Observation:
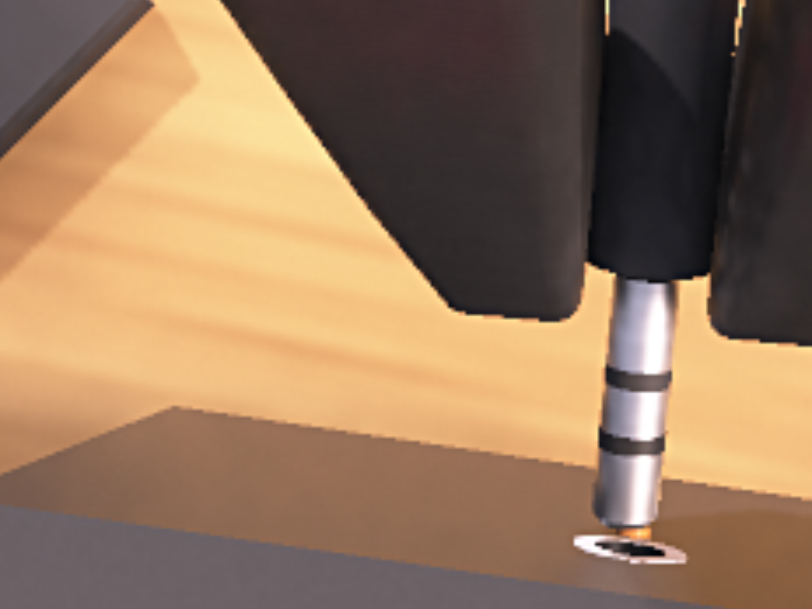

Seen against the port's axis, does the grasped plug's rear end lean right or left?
left

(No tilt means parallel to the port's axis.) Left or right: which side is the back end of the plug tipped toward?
Left

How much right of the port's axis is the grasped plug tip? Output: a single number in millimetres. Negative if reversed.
-0.6

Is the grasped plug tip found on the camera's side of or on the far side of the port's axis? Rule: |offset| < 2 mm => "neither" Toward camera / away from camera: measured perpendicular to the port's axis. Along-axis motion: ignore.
neither

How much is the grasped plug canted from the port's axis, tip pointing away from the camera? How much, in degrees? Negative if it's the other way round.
10.0

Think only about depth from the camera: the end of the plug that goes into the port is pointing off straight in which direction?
Away from the camera

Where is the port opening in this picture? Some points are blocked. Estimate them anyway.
[630, 549]

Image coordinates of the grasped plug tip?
[623, 522]

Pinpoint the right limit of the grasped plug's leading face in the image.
[646, 524]

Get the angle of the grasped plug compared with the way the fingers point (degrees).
57.6°

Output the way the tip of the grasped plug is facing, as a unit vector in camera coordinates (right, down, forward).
[-0.10, 0.98, 0.19]

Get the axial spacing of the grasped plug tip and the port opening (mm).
1.1 mm

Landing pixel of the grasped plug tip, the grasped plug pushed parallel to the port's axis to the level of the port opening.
[620, 543]

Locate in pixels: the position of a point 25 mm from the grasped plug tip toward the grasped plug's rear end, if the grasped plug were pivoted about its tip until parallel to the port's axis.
[694, 57]
